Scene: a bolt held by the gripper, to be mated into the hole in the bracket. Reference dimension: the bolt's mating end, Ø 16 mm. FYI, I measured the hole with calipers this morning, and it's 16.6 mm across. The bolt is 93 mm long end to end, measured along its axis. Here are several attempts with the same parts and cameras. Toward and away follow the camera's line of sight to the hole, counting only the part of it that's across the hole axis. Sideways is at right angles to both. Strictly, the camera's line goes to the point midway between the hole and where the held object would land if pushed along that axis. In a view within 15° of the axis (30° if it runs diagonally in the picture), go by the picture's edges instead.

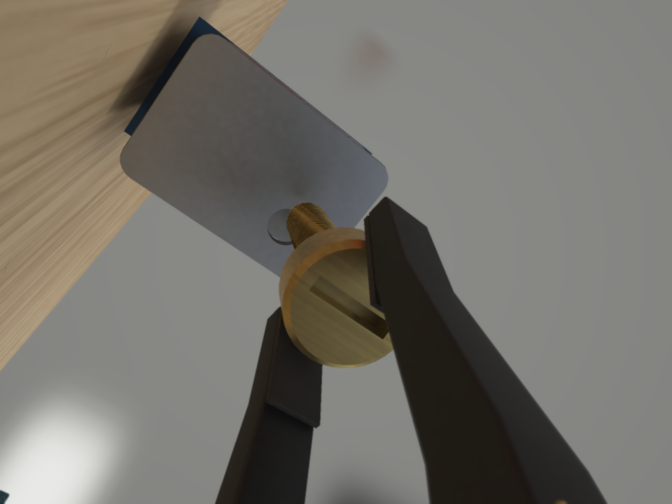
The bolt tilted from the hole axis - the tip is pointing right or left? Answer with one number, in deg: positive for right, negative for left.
-3
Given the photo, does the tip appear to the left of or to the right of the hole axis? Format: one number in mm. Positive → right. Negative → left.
8.4
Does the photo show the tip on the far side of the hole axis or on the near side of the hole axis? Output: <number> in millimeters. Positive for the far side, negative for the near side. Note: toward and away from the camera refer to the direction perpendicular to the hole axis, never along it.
-8.5
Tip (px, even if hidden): (306, 221)
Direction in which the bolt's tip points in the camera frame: [-0.16, -0.26, 0.95]

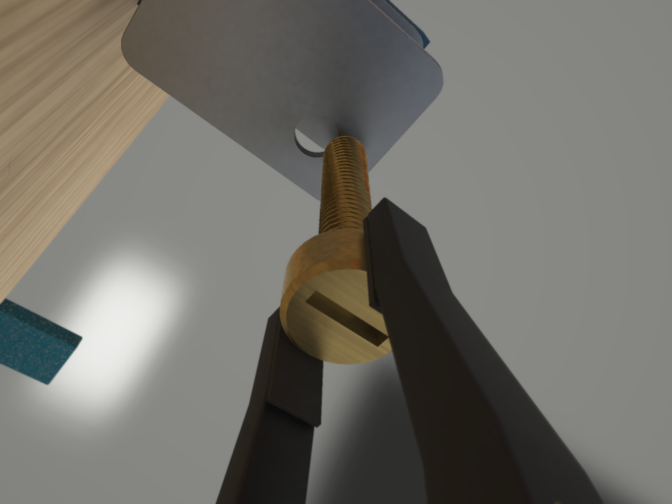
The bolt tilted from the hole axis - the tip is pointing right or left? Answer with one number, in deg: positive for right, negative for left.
0
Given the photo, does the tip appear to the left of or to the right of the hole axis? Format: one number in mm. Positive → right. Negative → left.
10.8
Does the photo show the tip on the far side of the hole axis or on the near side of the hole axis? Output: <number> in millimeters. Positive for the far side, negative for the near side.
4.7
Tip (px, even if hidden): (344, 155)
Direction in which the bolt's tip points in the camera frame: [0.01, -0.54, 0.84]

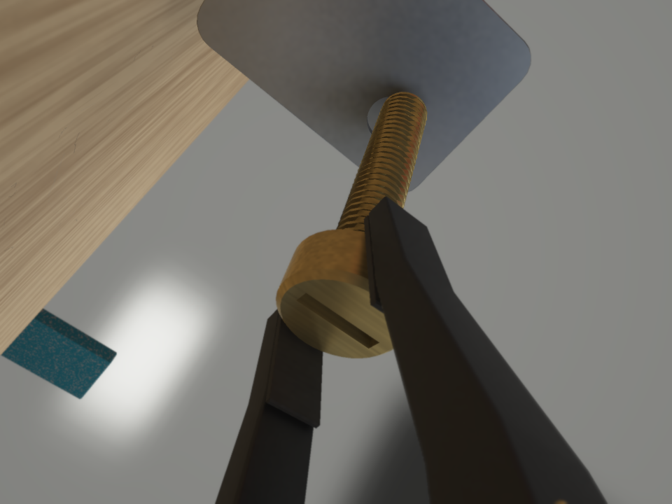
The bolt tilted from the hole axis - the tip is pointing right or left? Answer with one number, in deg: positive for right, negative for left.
12
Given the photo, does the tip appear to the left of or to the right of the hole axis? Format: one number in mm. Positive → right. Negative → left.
5.1
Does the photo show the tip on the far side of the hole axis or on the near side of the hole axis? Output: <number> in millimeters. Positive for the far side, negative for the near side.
-3.2
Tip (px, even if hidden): (404, 111)
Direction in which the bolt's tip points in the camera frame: [0.25, -0.69, 0.68]

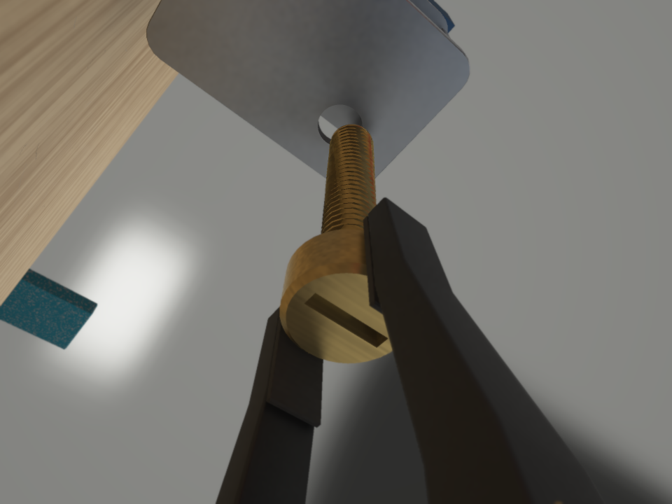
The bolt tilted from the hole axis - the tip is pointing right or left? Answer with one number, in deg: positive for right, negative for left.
0
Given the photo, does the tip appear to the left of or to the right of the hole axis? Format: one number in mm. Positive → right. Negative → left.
4.4
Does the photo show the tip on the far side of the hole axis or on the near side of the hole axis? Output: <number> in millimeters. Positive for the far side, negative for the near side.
3.4
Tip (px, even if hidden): (351, 143)
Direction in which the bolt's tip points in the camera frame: [0.03, -0.59, 0.81]

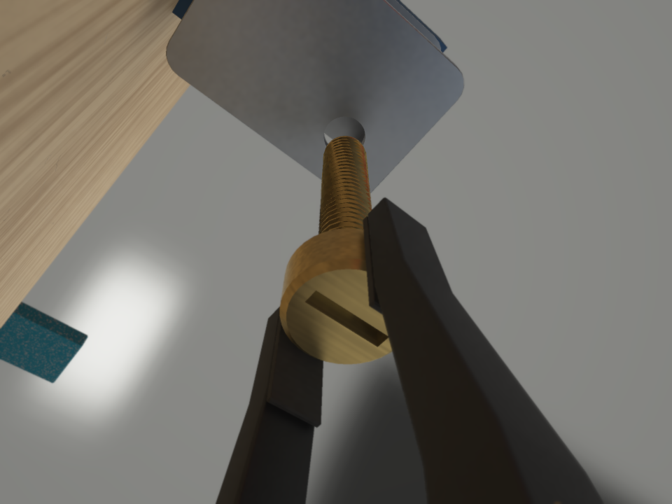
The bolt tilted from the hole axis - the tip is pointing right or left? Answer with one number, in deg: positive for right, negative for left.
0
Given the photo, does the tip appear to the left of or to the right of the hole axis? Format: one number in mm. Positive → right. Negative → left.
0.0
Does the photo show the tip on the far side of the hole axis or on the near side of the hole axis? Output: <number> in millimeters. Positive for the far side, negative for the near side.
0.0
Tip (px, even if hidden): (344, 155)
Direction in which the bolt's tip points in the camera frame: [0.01, -0.54, 0.84]

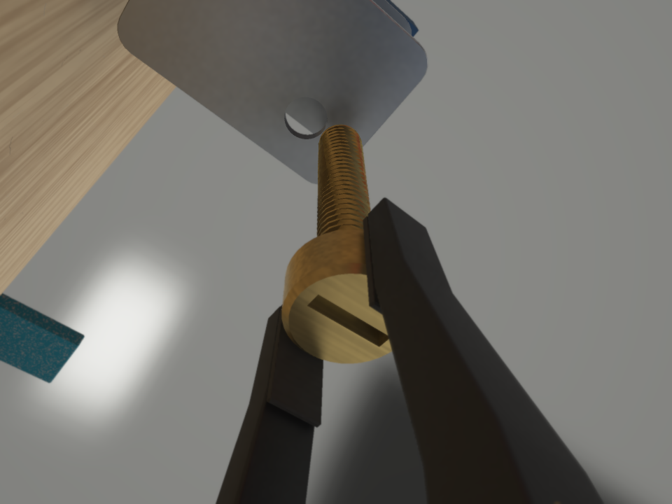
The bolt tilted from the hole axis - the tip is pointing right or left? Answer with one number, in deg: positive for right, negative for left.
-2
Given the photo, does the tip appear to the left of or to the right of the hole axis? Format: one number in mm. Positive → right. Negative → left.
13.6
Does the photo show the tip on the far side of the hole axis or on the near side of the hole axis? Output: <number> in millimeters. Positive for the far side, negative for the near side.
2.7
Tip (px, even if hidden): (340, 143)
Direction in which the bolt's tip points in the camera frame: [-0.02, -0.59, 0.81]

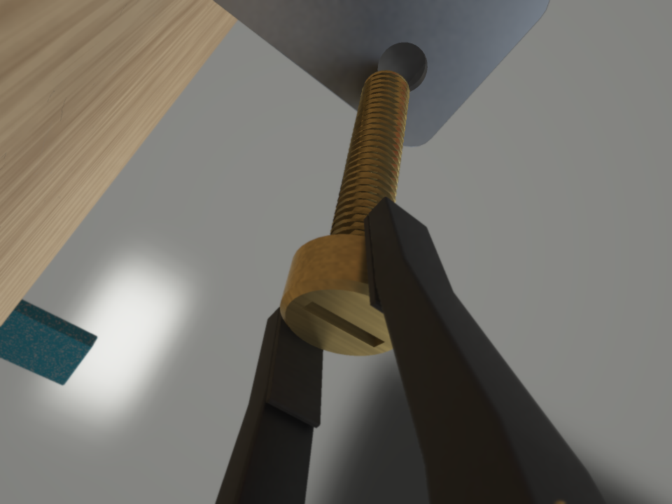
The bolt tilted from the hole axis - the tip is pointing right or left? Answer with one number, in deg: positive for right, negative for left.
15
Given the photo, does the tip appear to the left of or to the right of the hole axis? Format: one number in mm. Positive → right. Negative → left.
-7.2
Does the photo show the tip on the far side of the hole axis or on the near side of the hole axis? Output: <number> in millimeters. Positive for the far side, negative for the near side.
3.9
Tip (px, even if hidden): (386, 90)
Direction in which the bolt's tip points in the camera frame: [0.16, -0.76, 0.63]

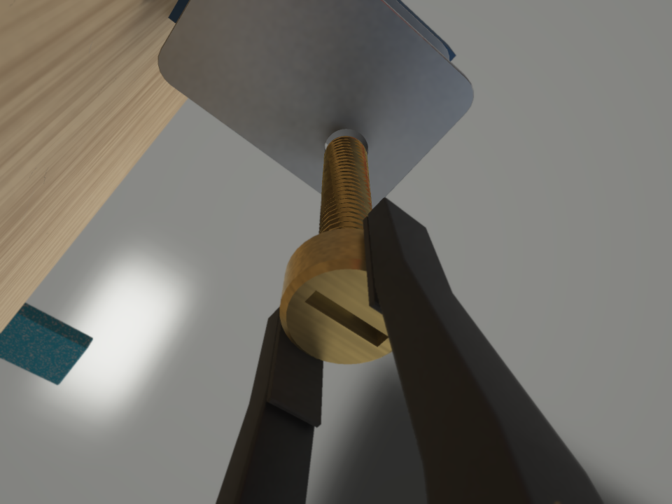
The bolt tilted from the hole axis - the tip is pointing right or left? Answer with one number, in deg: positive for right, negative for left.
-1
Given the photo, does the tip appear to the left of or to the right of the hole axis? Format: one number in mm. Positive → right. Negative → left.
-0.2
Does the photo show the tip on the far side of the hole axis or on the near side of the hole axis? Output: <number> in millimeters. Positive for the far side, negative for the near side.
-0.1
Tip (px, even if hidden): (345, 155)
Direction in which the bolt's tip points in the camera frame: [0.01, -0.54, 0.84]
